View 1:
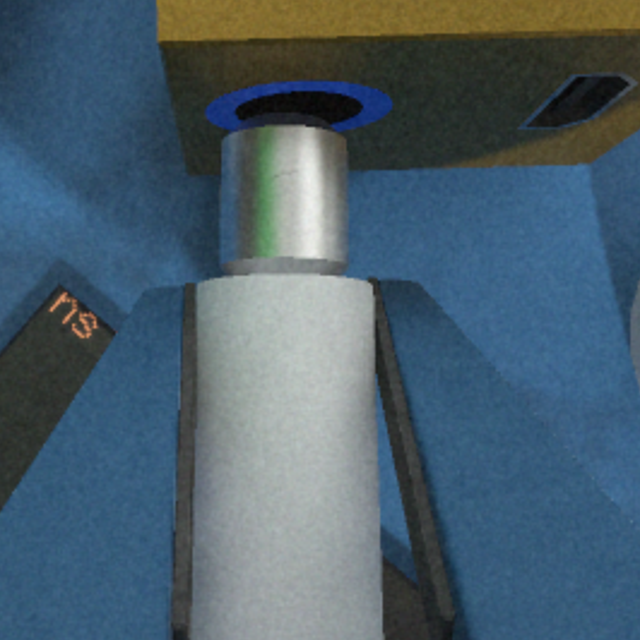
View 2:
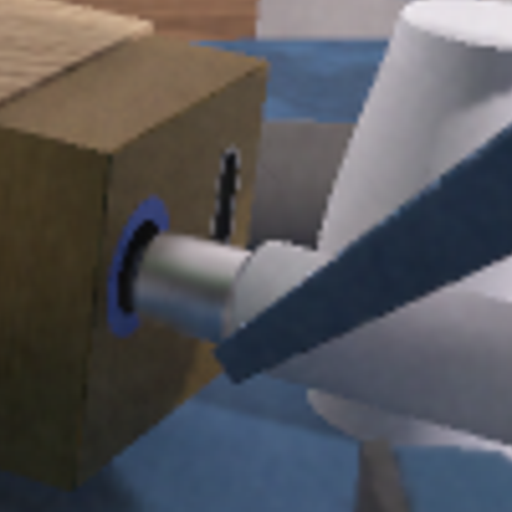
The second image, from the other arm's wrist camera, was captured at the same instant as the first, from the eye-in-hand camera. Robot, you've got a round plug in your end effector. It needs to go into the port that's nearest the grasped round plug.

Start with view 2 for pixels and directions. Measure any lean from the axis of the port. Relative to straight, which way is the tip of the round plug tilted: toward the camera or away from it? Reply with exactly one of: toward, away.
away
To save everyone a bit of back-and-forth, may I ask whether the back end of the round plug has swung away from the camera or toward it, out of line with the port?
Toward
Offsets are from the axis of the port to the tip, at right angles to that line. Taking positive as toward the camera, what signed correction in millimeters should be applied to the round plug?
-1 mm
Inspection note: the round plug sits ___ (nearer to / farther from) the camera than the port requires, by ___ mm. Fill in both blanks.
Nearer to, 1 mm
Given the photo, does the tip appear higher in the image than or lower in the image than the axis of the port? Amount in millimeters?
0 mm
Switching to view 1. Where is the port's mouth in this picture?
(298, 110)
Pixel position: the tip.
(283, 125)
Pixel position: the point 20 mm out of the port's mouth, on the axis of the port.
(309, 343)
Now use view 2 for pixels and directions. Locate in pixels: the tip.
(144, 273)
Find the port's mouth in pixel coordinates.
(138, 267)
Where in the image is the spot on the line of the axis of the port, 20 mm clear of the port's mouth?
(303, 312)
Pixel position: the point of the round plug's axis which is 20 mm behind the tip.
(308, 318)
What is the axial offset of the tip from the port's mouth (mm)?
1 mm
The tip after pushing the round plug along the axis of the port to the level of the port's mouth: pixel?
(133, 270)
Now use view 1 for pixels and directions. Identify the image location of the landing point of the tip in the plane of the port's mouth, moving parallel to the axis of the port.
(283, 110)
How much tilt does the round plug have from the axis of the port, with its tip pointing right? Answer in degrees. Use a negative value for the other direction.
2.1
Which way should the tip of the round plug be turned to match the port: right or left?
Left
